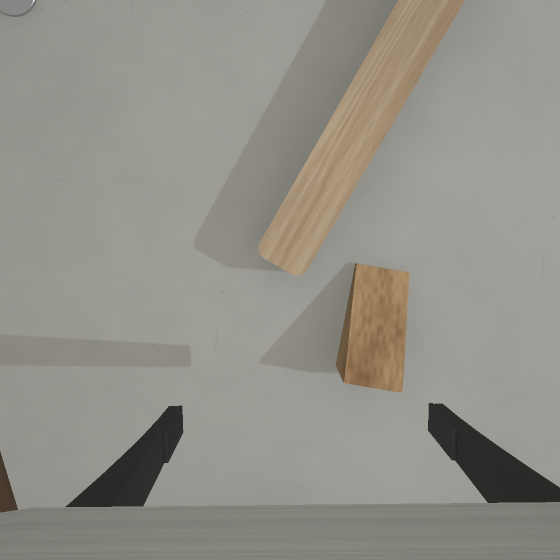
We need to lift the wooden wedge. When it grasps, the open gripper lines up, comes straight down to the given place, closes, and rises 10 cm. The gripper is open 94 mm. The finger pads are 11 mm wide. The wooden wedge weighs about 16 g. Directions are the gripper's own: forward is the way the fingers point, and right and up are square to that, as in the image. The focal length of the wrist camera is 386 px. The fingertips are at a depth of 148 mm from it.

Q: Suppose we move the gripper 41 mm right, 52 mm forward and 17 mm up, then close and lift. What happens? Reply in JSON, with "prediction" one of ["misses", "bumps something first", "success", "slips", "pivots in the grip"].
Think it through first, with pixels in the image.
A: Open fingertips: (287, 340) and (469, 338)
Their height above the table: 15 mm
Way in: clear.
The fingers overlap it by 7 mm from their tips.
Width at the pads: 30 mm
Once gripped, the pads press on it about 15° from head-on.
Weight: about 16 g
Center of mass: (372, 337), 1 mm horizontally from the middle of where it's gripped
The pads can hold that.
Answer: {"prediction": "success"}

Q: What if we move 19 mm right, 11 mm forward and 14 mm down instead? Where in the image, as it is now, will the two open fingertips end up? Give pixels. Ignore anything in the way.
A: (237, 438) and (462, 436)
